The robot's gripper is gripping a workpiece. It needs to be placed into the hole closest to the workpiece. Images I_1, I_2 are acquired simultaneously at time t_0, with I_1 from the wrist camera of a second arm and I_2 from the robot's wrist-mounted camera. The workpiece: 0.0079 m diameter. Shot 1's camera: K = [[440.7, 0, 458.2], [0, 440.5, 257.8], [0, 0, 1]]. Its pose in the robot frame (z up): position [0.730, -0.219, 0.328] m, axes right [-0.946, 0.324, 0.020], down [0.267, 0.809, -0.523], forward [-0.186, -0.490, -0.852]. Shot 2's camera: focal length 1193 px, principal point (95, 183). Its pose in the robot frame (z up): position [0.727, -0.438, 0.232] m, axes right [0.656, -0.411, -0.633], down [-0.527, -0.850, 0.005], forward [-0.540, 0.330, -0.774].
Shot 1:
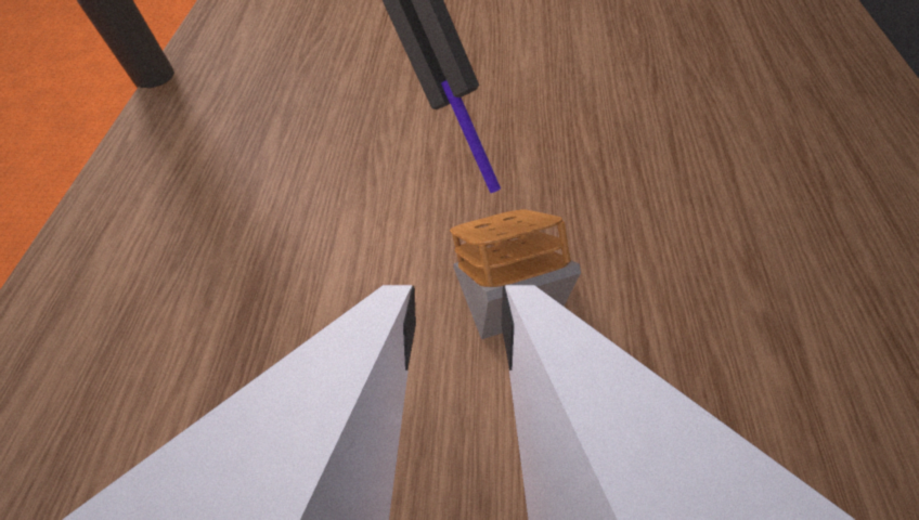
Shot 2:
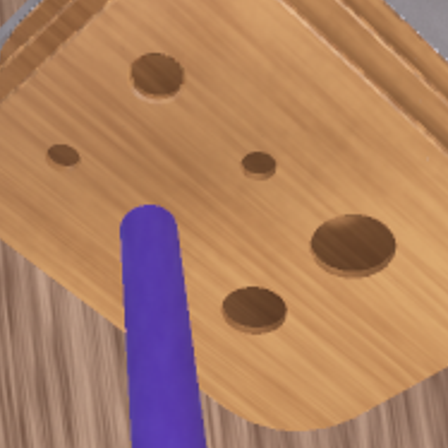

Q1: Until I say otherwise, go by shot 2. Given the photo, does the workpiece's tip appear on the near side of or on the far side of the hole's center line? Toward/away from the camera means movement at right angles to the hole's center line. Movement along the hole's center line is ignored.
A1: Far side

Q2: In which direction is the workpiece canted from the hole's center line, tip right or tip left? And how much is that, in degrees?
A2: 7.8 degrees left

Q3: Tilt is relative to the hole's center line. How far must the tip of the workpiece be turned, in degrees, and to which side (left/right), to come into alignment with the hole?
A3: 7.8 degrees, right

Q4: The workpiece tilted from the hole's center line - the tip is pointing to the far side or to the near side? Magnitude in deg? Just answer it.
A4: 9.9 degrees to the far side

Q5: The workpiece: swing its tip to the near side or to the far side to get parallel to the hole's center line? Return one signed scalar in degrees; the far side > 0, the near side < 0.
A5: -9.9
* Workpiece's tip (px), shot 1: (495, 190)
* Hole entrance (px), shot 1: (502, 233)
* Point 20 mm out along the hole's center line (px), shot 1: (496, 204)
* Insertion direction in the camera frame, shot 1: [0.22, 0.95, 0.24]
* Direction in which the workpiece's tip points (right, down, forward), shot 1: [0.42, 0.87, 0.26]
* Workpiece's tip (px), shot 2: (148, 229)
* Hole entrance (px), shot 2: (156, 79)
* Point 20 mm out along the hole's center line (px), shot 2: (141, 157)
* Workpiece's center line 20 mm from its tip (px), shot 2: (156, 315)
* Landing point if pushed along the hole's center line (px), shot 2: (168, 112)
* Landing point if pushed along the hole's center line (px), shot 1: (503, 231)
